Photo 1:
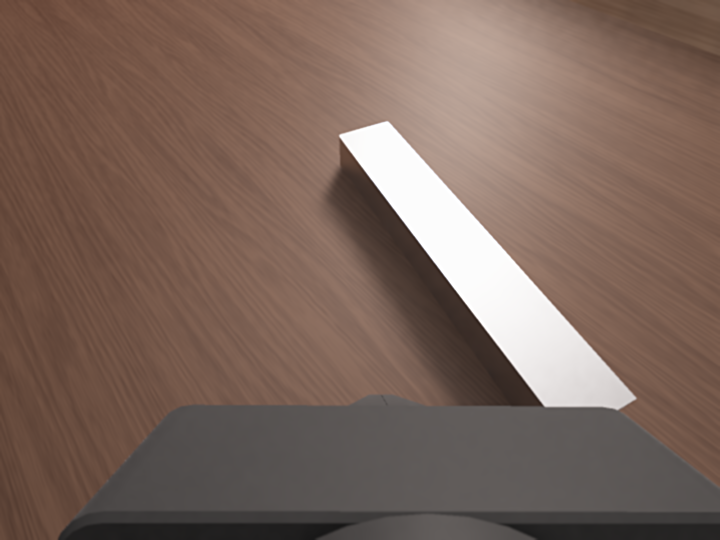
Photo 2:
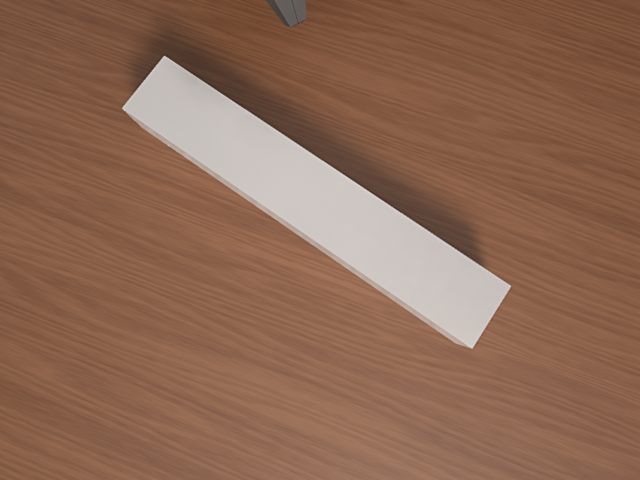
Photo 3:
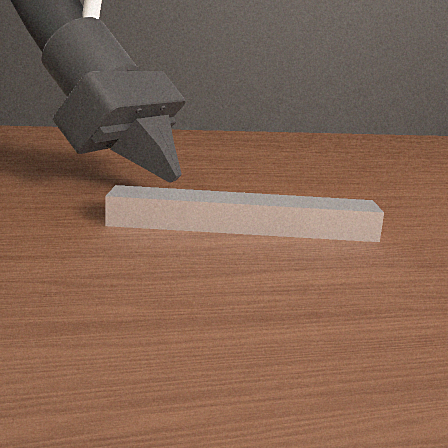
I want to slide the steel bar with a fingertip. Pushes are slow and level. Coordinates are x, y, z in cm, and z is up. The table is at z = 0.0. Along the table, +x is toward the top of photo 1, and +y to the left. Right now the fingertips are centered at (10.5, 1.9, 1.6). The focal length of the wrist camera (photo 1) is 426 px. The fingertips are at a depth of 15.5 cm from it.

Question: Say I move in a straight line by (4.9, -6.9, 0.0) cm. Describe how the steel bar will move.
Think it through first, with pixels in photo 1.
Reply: The push goes from (380, 405) to (536, 295).
In photo 1, it goes mostly right.
The center of mass is at (448, 250). Projected to the push's height, it's at (451, 243).
The push's line passes below the center of mass.
Pushing right, below the center of mass, turns it counterclockwise.
Answer: It slides, and turns counterclockwise by about 20° (seen from above).

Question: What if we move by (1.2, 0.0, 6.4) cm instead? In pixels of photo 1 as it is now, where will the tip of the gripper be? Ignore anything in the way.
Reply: (392, 270)

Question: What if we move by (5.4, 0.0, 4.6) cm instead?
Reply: (383, 209)
